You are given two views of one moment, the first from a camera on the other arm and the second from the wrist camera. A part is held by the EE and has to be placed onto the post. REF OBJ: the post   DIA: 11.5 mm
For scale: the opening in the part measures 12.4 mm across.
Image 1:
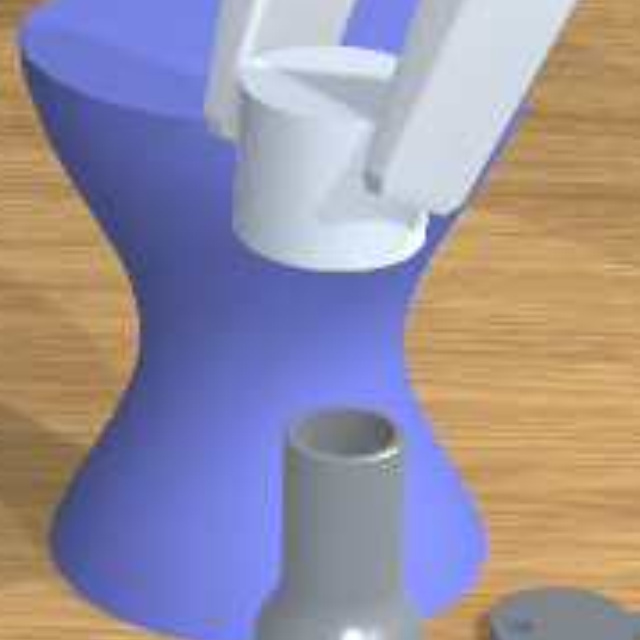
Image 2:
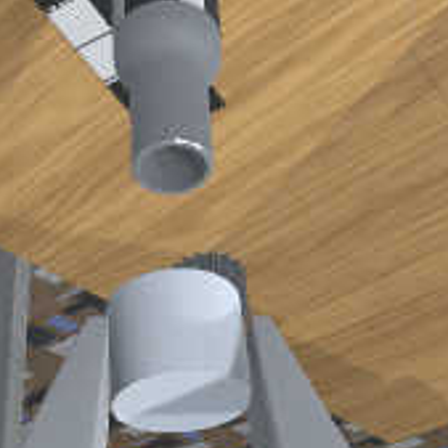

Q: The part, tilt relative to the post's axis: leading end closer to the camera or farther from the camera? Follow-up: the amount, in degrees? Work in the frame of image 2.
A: 0.0 degrees
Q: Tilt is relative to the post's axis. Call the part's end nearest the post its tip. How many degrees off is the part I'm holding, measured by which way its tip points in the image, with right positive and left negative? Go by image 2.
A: -2.8°
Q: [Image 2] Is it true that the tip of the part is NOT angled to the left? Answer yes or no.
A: no
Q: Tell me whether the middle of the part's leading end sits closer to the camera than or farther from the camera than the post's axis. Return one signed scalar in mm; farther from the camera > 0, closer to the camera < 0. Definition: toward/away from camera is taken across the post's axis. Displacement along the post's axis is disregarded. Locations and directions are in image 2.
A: 2.2
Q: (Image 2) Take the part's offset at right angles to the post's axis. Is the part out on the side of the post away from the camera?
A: Yes
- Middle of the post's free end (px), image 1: (345, 431)
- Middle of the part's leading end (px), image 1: (329, 231)
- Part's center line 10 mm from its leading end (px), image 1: (336, 126)
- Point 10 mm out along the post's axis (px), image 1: (348, 334)
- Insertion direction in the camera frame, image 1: [-0.04, 0.88, 0.46]
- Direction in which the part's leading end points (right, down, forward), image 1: [-0.07, 0.87, 0.49]
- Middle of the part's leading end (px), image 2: (172, 304)
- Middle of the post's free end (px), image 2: (172, 169)
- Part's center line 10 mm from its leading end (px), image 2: (179, 373)
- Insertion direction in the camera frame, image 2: [-0.03, -0.87, 0.50]
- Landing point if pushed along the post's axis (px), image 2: (167, 180)
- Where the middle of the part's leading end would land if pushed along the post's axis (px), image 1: (322, 436)
